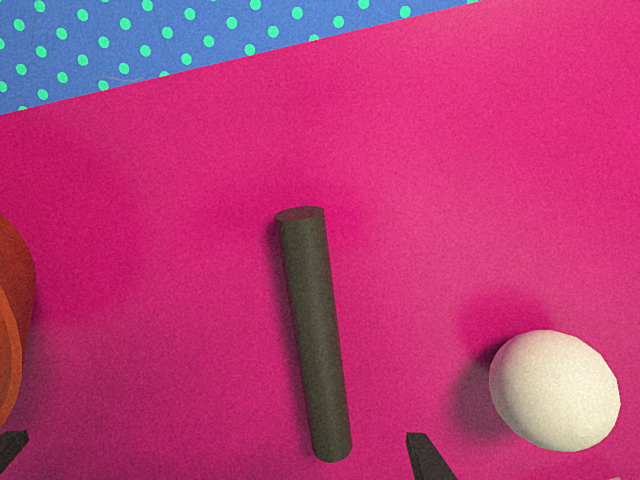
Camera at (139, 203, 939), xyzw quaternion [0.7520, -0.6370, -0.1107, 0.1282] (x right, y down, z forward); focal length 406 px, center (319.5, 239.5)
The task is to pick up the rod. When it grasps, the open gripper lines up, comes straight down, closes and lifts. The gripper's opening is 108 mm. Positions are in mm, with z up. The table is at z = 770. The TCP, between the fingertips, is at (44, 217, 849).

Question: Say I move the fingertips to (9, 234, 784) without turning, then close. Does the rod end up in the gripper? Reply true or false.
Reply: false
